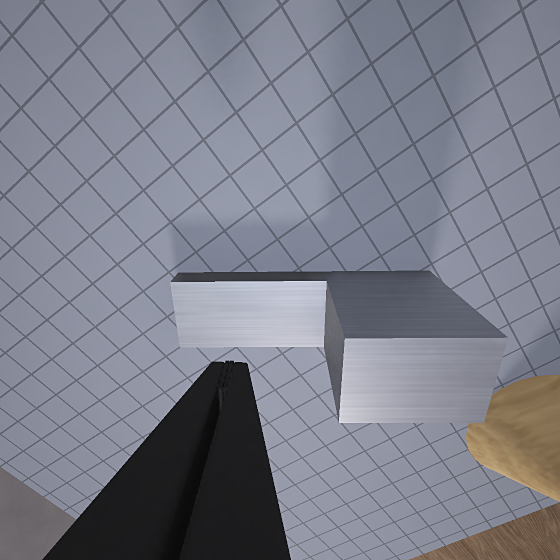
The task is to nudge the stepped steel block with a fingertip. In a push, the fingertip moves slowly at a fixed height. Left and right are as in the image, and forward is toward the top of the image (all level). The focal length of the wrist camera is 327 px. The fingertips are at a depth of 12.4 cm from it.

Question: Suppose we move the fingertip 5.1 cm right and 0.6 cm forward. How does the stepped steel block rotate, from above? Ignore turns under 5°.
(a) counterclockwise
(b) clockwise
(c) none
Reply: c

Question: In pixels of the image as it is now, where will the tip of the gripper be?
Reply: [365, 366]
